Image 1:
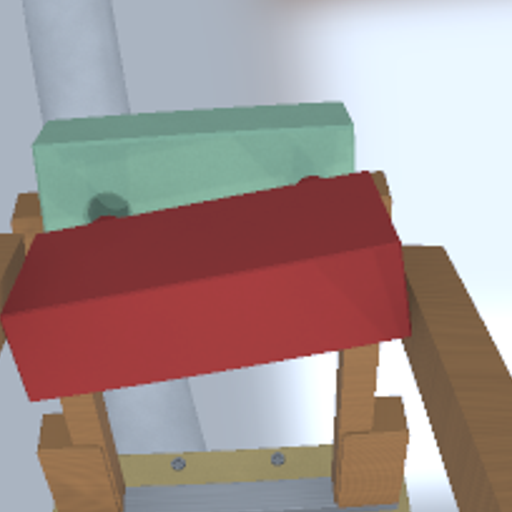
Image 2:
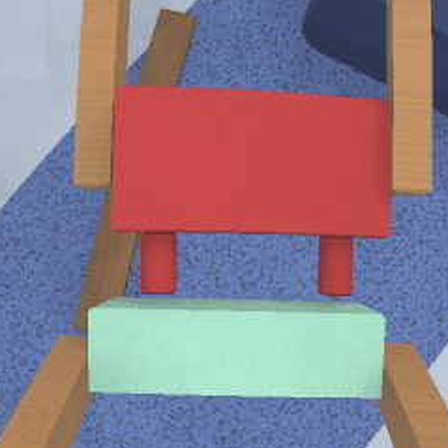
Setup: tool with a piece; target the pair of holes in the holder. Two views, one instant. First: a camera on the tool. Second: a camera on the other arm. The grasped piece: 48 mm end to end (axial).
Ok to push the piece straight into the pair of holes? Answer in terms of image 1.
No. Turn the piece 8° clockwise, as seen from its back end. Then guide it straight in.
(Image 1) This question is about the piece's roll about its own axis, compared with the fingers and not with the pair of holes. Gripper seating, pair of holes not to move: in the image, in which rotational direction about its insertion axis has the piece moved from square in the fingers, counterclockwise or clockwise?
Counterclockwise
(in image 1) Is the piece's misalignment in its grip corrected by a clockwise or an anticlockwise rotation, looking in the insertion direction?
Clockwise
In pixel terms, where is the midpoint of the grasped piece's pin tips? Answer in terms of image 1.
(209, 213)
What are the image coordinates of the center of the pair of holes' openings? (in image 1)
(209, 209)
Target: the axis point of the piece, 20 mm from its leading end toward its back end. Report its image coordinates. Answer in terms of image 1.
(208, 254)
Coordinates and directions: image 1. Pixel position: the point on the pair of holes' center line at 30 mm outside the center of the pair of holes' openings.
(208, 271)
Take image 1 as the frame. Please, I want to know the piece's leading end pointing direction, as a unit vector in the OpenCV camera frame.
[0.01, -0.40, 0.92]
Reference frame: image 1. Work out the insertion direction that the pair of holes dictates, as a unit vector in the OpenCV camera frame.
[0.01, -0.40, 0.92]
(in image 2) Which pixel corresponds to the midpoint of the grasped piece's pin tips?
(248, 293)
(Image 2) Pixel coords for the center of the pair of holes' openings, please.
(248, 305)
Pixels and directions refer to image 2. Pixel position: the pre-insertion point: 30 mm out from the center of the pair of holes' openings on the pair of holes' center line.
(250, 182)
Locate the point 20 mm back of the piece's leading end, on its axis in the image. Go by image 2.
(250, 211)
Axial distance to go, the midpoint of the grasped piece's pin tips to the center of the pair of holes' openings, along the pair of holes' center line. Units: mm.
3 mm
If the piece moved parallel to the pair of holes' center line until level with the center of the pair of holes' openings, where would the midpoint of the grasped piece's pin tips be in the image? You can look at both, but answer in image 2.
(248, 305)
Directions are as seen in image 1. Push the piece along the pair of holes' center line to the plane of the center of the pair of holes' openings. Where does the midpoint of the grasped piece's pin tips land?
(209, 208)
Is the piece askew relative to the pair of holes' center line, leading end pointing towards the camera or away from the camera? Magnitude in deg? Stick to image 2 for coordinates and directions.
0°
